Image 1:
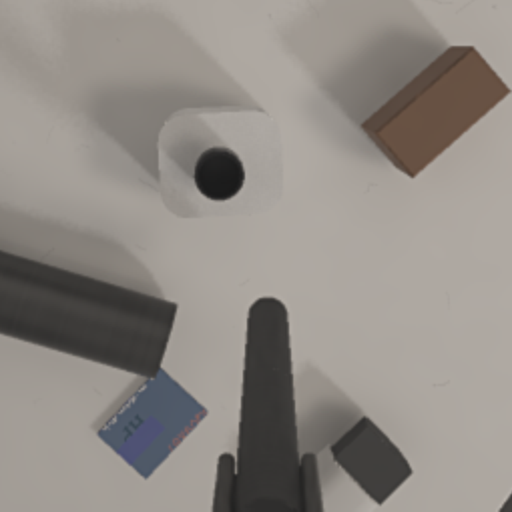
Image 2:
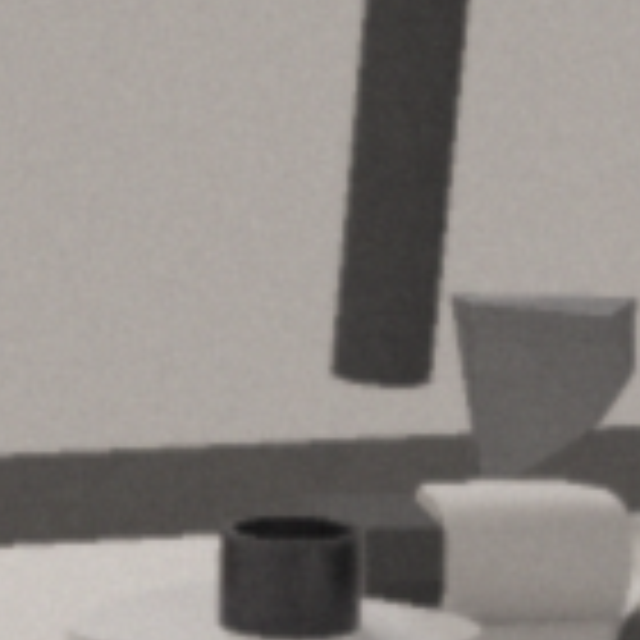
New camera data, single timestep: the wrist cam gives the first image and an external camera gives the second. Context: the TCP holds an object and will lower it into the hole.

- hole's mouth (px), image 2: (291, 528)
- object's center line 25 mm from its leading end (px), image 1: (267, 347)
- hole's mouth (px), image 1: (219, 176)
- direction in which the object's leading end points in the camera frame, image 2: [-0.07, 0.96, 0.28]
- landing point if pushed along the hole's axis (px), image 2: (378, 455)
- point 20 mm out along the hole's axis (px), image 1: (220, 186)
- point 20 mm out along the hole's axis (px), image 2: (296, 347)
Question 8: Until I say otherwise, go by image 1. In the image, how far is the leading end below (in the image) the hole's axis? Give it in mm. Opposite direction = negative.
41.3
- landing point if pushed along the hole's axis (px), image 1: (265, 306)
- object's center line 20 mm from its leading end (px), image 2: (396, 211)
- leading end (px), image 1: (267, 316)
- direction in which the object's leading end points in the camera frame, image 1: [0.00, 0.00, 1.00]
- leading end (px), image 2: (380, 376)
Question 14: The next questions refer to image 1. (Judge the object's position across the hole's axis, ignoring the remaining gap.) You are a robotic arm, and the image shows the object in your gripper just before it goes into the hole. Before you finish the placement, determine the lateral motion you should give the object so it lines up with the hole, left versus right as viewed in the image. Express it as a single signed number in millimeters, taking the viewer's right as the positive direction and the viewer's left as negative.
-14.4 mm
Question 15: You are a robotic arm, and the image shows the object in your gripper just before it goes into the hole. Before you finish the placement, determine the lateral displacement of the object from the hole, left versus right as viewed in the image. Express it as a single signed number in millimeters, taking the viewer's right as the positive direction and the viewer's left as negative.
+14.4 mm
